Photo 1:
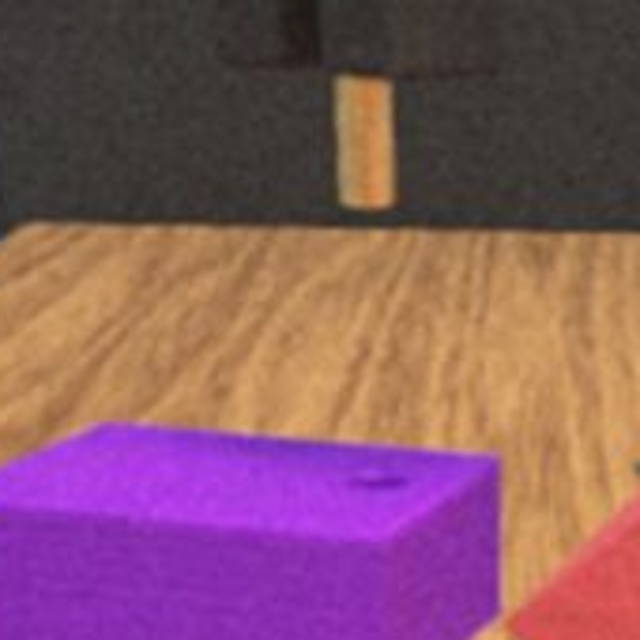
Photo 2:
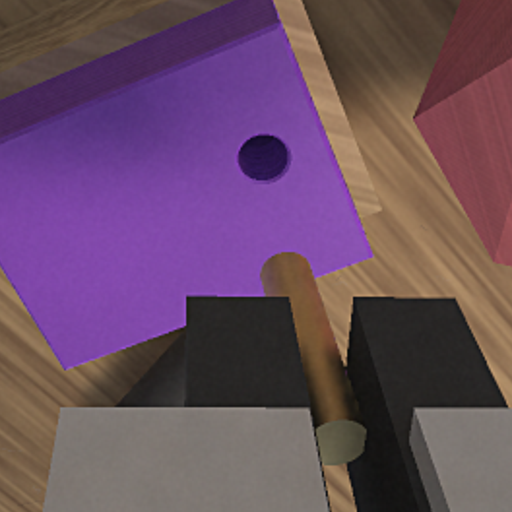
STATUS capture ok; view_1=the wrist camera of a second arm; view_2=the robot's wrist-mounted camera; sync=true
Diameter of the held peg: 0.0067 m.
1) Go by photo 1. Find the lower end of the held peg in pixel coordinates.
[367, 200]

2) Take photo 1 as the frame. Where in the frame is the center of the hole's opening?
[374, 480]

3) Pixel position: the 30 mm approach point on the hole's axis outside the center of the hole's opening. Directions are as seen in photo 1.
[368, 241]

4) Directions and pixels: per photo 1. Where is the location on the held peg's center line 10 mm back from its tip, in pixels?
[364, 116]

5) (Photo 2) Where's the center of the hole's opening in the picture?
[263, 159]

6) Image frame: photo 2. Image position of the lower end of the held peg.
[285, 272]

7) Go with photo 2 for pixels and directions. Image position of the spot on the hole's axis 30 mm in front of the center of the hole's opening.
[281, 252]

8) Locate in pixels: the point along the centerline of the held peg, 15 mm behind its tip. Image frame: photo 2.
[309, 350]

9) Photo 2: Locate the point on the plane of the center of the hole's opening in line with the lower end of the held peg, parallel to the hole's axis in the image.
[263, 159]

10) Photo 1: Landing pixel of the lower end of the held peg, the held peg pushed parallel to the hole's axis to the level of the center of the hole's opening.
[374, 481]

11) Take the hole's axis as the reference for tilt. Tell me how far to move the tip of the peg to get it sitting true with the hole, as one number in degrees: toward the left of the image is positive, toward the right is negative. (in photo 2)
-3.5°

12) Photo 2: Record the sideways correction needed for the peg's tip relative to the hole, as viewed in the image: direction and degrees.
Right, 3.5°

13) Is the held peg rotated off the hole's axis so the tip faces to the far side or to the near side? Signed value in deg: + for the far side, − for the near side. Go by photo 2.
-6.2

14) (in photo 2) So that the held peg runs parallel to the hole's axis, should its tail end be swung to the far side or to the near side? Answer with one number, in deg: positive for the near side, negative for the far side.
+6.2
